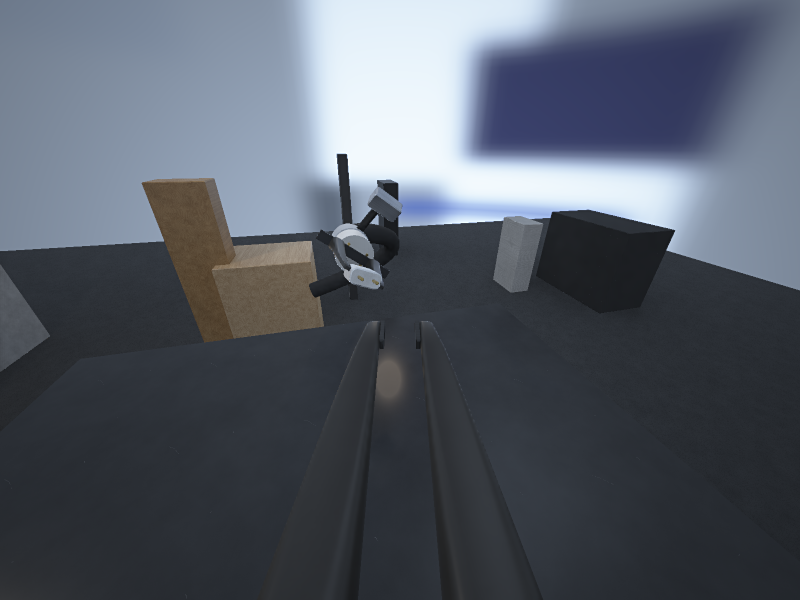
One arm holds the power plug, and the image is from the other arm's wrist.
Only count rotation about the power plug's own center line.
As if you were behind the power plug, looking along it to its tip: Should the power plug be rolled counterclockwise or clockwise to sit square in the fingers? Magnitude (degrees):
Counterclockwise, 14 degrees
